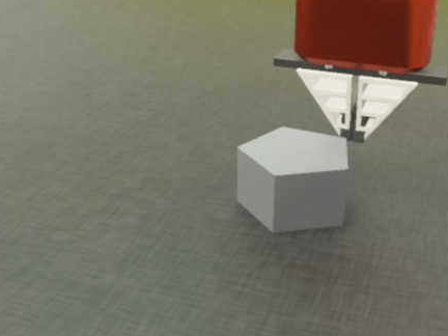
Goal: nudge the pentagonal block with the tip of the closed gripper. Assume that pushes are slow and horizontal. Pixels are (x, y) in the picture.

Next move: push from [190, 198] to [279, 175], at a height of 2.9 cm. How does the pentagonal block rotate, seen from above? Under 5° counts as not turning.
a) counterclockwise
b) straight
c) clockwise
a
